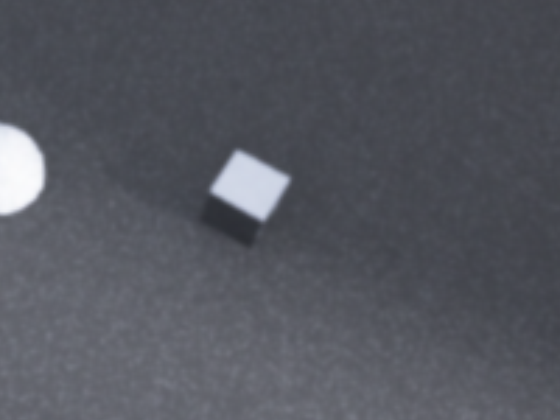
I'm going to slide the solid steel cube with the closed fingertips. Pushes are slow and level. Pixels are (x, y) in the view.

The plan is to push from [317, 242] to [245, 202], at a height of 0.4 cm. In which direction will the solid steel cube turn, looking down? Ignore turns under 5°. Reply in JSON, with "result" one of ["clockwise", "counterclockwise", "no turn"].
{"result": "counterclockwise"}
